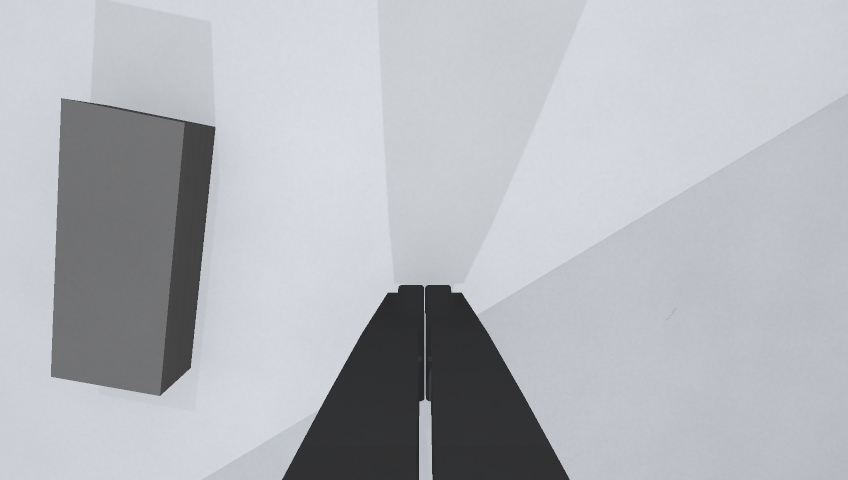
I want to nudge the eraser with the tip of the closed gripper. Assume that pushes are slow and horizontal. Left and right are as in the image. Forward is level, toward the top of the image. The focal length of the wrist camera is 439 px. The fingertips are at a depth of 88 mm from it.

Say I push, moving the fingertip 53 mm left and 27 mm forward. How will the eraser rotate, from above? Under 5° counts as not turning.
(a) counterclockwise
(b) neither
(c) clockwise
a
